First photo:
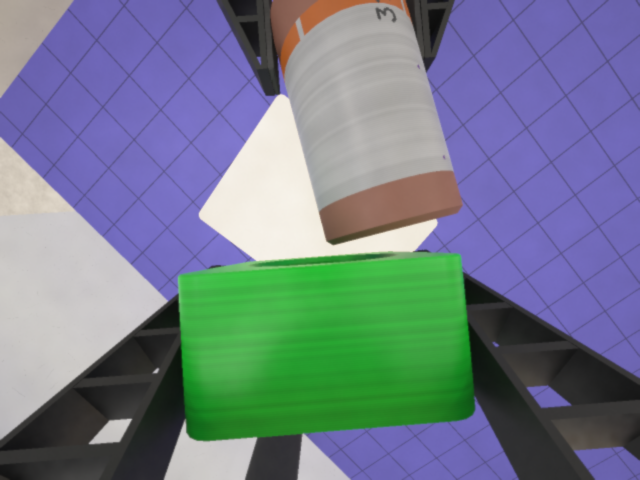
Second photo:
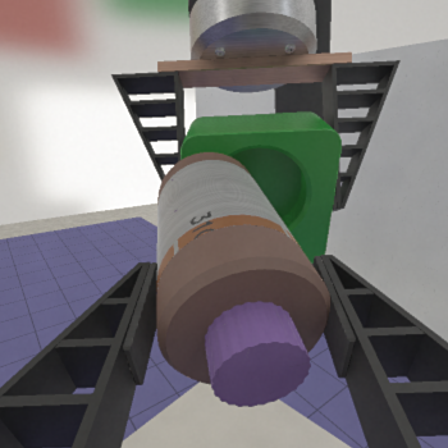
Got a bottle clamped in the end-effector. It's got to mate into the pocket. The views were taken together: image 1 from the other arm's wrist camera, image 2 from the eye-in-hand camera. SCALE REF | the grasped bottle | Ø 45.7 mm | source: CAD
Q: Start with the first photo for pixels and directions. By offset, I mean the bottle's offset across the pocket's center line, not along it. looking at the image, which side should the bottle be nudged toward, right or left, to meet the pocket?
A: left
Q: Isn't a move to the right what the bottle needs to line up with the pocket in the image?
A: No
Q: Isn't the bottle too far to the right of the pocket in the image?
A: Yes
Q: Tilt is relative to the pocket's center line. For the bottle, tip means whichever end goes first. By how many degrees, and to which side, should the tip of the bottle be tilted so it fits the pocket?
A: 10° to the left
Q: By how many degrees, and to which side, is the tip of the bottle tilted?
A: 10° to the right
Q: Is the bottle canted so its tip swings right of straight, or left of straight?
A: Right
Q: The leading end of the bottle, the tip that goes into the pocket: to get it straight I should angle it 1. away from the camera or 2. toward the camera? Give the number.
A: 2
